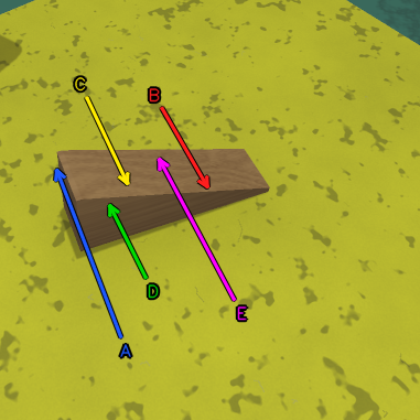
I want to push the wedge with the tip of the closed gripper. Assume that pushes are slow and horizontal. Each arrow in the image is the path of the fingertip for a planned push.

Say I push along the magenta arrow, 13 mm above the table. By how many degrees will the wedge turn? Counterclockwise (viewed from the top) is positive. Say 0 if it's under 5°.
34
